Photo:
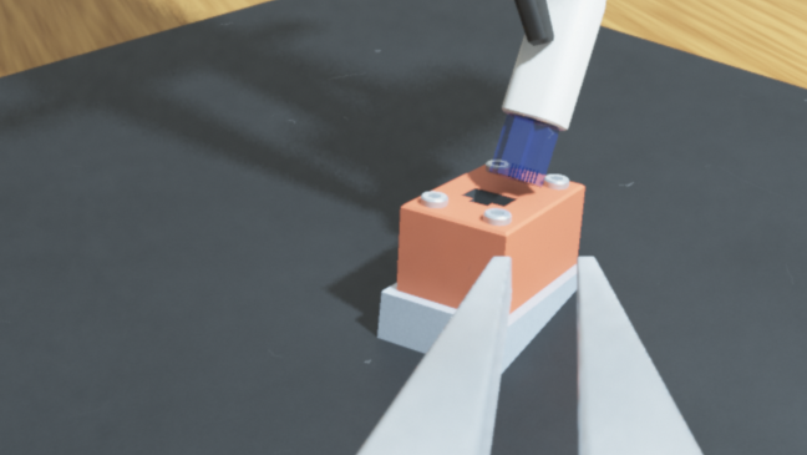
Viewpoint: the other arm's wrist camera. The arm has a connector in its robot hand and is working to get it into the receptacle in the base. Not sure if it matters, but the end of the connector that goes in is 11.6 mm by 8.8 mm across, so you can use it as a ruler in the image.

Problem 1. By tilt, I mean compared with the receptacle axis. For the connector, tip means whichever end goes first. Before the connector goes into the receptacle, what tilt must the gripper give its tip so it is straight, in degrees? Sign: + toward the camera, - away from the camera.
-22°
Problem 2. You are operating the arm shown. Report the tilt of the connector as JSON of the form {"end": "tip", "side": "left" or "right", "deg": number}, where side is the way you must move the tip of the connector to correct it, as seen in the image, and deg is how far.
{"end": "tip", "side": "right", "deg": 13}
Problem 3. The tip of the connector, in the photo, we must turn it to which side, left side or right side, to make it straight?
right
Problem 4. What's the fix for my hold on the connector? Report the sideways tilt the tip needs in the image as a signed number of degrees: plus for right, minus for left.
13°
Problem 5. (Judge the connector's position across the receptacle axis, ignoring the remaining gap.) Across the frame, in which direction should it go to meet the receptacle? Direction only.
left
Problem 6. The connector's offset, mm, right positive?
6 mm
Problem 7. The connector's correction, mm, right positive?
-6 mm
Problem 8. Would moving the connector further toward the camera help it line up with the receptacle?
Yes
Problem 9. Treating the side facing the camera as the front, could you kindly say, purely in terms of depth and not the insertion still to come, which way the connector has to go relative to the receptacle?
Toward the front
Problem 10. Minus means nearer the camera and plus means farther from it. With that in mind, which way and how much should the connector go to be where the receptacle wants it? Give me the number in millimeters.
-4 mm
